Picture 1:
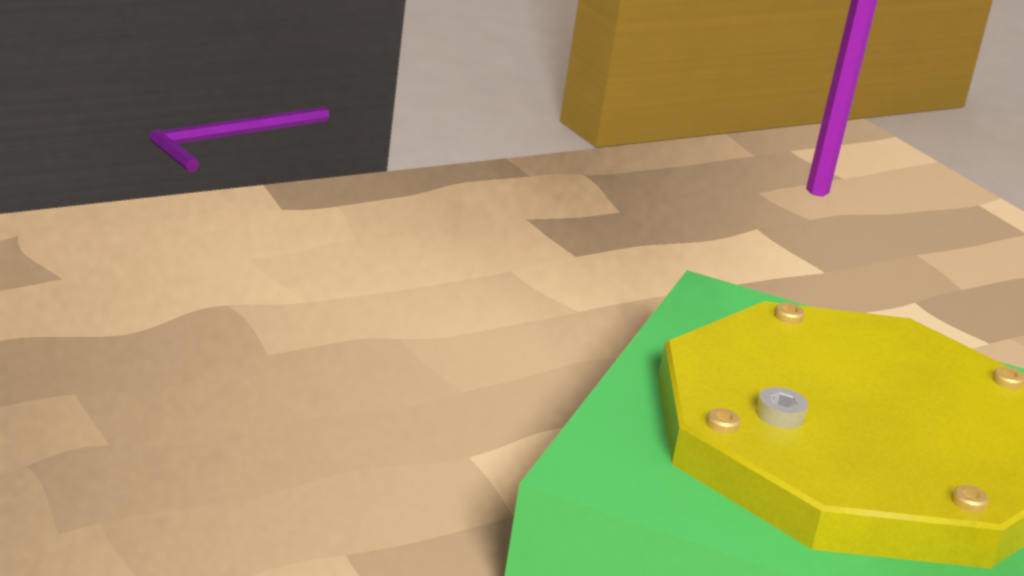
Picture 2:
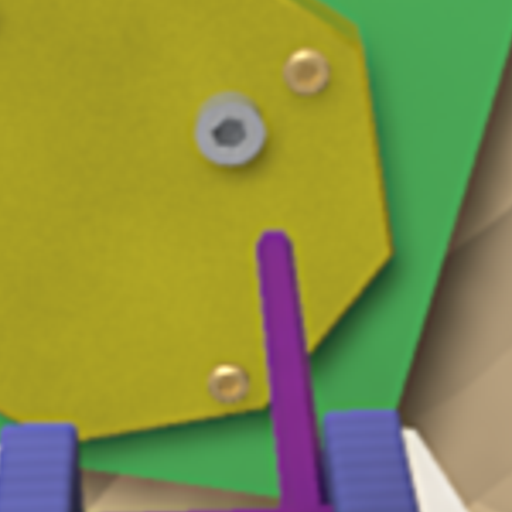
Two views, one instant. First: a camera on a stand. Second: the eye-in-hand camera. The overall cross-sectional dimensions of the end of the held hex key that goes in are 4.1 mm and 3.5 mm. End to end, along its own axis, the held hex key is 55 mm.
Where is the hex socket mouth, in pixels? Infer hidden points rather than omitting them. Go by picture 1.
(783,399)
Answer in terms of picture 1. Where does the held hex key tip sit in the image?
(817,192)
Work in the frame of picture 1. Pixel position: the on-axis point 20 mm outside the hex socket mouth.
(806,304)
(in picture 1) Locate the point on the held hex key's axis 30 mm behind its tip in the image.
(857,26)
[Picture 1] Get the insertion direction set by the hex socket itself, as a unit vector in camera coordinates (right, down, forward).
[-0.13, 0.88, 0.45]
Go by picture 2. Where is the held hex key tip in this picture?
(273,243)
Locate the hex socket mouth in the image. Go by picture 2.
(230,134)
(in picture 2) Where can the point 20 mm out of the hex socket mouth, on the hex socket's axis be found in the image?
(236,201)
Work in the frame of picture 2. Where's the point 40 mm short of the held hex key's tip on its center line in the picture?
(297,442)
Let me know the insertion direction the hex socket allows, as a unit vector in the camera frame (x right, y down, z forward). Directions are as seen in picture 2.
[-0.04, -0.51, 0.86]
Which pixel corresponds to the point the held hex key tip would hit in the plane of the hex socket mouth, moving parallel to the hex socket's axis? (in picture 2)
(253,83)
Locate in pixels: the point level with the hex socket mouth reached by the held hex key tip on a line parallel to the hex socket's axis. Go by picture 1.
(765,415)
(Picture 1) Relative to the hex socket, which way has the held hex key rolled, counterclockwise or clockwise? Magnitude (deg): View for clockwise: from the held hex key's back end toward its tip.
Counterclockwise, 13.4°
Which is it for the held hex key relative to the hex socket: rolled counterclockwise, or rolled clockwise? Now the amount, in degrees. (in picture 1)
Counterclockwise, 13.4°
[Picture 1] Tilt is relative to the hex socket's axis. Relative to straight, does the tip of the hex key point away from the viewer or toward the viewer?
away
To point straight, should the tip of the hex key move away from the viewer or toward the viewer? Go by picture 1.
toward
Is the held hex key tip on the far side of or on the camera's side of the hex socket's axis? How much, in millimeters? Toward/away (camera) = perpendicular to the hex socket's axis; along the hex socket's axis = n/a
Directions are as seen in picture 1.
Camera's side, 7.4 mm
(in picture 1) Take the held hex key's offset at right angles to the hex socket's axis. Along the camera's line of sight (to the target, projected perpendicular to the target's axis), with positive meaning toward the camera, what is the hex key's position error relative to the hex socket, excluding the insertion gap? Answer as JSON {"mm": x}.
{"mm": 7.4}
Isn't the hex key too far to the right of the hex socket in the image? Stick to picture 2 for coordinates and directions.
Yes
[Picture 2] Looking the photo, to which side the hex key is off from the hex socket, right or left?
Right
